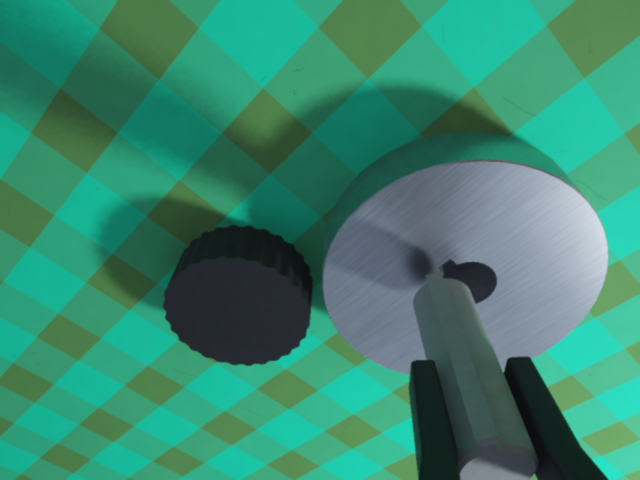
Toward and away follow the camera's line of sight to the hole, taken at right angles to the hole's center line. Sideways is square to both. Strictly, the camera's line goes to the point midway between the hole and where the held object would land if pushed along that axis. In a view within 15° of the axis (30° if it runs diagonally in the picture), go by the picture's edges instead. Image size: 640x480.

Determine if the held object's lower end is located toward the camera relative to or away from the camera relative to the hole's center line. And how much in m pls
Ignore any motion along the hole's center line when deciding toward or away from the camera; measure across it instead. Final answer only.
0.005 m toward
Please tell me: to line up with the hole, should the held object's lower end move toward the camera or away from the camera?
Away
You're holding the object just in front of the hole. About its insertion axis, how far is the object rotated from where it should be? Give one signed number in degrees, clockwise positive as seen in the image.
+26°
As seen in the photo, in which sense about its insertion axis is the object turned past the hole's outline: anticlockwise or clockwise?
clockwise
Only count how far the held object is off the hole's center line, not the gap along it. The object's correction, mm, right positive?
10 mm
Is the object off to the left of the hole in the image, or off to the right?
It's off to the left.
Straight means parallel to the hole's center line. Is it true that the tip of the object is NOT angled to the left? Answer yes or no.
no
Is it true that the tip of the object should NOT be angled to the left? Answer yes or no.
yes
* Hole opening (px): (467, 284)
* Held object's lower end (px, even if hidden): (441, 298)
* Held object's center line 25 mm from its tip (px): (458, 353)
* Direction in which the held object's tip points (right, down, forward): [-0.01, -0.57, 0.82]
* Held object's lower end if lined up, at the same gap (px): (473, 301)
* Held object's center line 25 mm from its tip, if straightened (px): (455, 353)
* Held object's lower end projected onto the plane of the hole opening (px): (437, 282)
